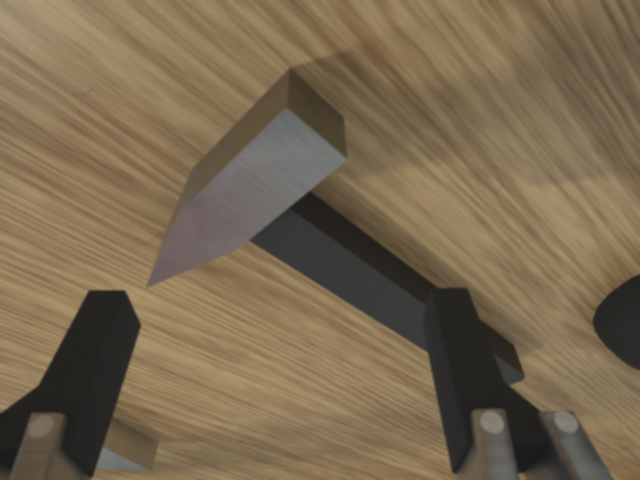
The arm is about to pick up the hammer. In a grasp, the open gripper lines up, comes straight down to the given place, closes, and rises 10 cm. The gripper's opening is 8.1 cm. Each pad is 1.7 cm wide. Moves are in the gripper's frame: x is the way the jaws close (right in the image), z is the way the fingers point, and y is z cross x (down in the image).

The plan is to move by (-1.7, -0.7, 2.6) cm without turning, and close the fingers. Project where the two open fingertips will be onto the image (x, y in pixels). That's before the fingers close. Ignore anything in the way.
(95, 226) and (360, 224)

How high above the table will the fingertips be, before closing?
2.6 cm

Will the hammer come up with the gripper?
No.

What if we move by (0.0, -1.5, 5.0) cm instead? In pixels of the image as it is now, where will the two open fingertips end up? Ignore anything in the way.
(162, 158) and (407, 157)

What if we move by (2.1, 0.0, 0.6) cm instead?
(212, 290) and (493, 288)

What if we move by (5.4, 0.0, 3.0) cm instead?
(328, 232) and (577, 230)
